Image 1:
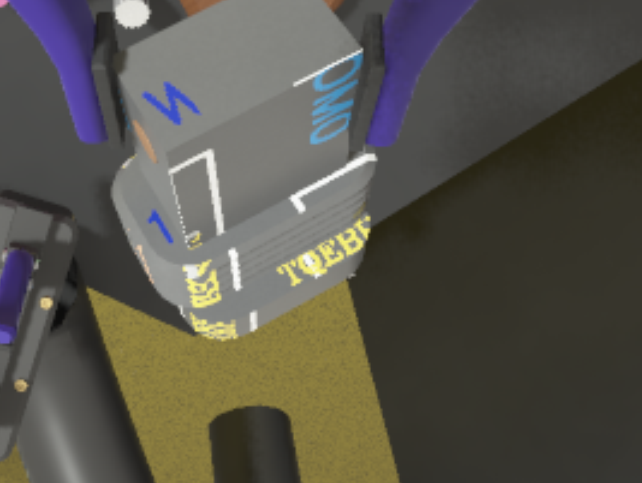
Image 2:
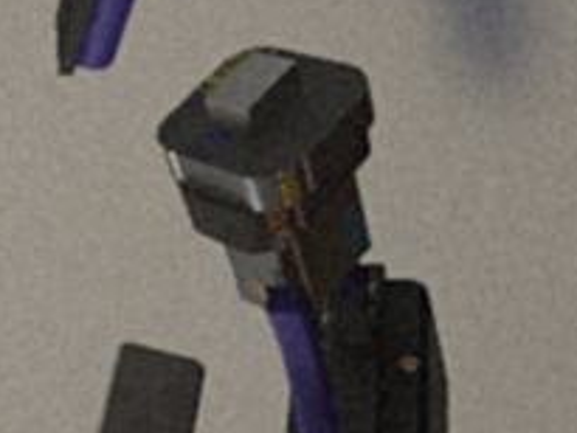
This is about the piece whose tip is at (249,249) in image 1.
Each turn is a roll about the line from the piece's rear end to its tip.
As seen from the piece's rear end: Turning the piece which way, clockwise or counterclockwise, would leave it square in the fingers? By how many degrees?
Clockwise, 30°
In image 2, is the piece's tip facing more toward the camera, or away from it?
Toward
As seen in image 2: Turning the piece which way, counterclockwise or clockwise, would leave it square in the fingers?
Counterclockwise
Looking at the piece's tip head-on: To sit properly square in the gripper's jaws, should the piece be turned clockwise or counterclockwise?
Counterclockwise
